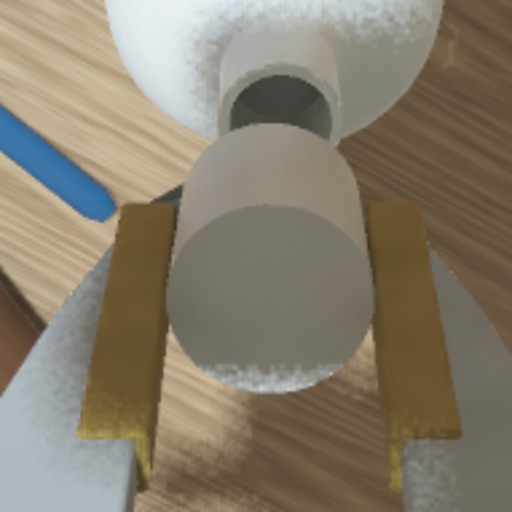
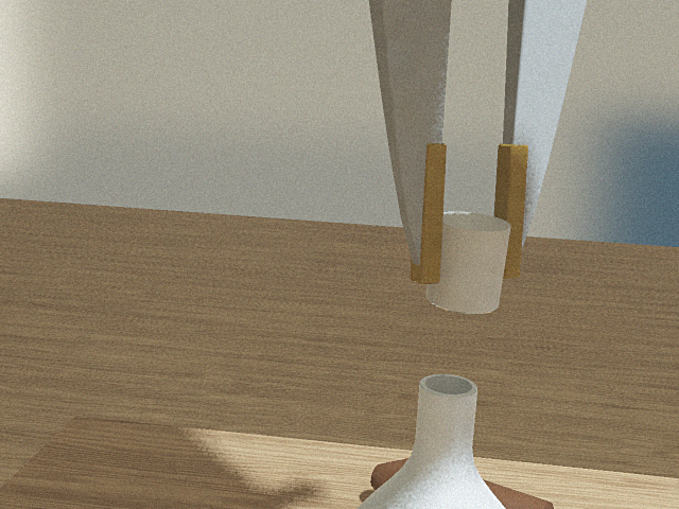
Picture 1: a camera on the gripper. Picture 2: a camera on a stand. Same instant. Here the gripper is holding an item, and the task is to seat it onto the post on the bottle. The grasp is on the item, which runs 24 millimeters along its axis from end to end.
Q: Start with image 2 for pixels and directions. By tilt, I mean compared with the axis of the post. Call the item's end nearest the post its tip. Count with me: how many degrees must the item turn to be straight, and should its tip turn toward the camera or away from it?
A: 2.8 degrees, toward the camera.
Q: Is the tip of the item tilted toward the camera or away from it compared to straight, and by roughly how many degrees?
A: Away from the camera, 2.8°
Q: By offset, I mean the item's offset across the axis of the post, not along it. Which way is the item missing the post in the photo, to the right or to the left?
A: It's missing it to the right.
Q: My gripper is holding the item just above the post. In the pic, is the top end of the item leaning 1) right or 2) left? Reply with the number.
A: 1
